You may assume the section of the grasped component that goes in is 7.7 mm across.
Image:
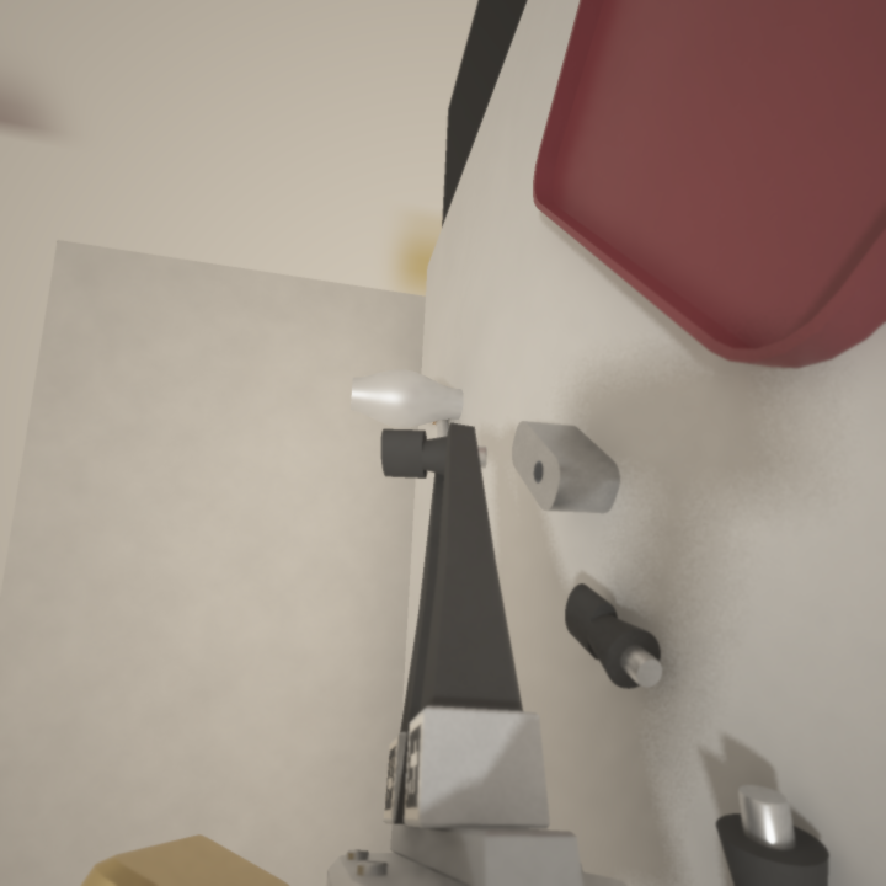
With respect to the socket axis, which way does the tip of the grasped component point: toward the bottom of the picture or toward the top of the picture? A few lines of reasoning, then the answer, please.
Tip at [486, 457]
30 mm back along its center line: [400, 453]
If it were straight, that would be at [398, 450]
The difference has a component of 2.5 px toward the bottom of the picture
At about 2.96 px/mm, that's 2.5 / 2.96 = 0.8 mm
Its tail end leans asin(0.8 / 30) = 2° that way, so its tip points toward the top of the picture
Answer: Up
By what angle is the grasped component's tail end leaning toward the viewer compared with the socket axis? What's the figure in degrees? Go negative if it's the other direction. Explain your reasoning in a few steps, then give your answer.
If it were straight, the grasped component would be seen about 72° from end-on
It's seen about 94° from end-on
Its tail end leans 94 - 72 = 22° away from the viewer, so its tip points toward the viewer
Answer: -22
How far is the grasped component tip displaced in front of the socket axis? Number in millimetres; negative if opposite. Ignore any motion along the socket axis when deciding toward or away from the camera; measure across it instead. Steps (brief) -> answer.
Tip at [486, 457], socket at [538, 472]
Gap along the axis ≈ 18.3 mm
Pushed straight in, it lands at [536, 460]
Its miss has a component of 2.9 px away from the viewer
Scale that way ≈ 1.21 px/mm
Offset = 2.9 / 1.21 = 2.4 mm
Answer: -2.4
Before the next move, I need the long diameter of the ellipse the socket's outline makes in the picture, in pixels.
23 px
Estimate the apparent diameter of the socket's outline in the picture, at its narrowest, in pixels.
10 px
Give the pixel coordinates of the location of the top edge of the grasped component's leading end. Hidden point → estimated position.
[486, 446]
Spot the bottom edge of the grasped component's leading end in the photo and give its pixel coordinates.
[485, 468]
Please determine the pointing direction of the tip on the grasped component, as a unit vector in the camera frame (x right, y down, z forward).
[0.99, 0.04, -0.15]
